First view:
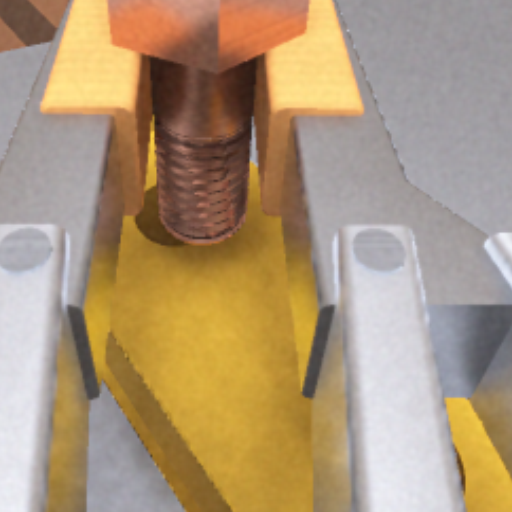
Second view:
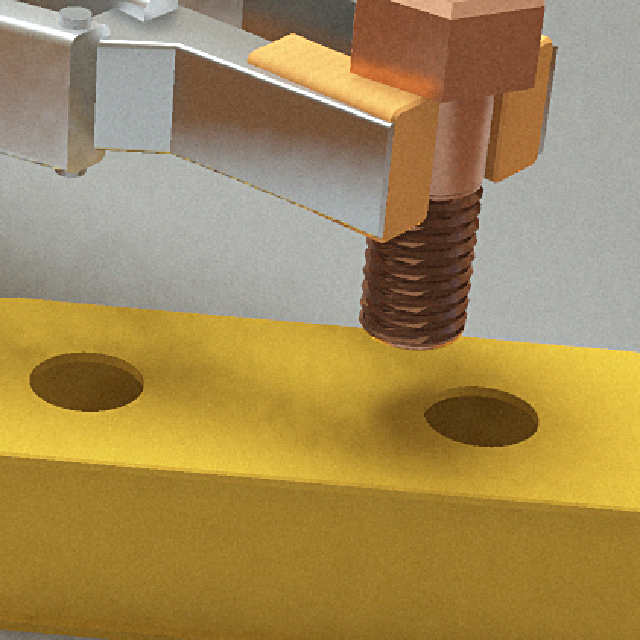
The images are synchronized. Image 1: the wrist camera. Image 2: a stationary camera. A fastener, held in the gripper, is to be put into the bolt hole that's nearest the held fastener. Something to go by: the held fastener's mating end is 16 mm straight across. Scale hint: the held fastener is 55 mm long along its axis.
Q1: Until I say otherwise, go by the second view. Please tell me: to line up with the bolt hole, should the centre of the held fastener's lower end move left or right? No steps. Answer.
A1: right

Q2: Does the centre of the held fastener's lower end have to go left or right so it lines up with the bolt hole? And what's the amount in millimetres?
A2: right, 11.8 mm

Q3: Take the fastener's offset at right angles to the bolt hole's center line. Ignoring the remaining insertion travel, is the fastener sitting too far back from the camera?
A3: Yes.

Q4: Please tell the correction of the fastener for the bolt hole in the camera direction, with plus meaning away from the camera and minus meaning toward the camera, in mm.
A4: -1.4 mm

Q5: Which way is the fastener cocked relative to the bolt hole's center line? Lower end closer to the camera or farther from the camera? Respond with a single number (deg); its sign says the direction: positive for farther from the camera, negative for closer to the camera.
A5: 0
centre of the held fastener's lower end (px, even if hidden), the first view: [202, 210]
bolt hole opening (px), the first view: [176, 211]
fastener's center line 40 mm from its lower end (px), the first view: [203, 21]
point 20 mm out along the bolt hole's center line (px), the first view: [174, 140]
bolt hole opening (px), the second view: [481, 416]
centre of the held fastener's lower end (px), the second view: [411, 325]
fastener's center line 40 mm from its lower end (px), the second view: [440, 71]
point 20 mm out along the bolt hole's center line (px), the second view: [497, 297]
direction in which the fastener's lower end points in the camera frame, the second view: [-0.06, 0.82, 0.57]
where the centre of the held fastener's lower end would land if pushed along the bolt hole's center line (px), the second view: [403, 401]
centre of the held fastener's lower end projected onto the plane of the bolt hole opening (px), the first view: [202, 255]

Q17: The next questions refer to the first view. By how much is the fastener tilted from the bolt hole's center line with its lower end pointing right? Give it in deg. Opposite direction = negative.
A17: 0
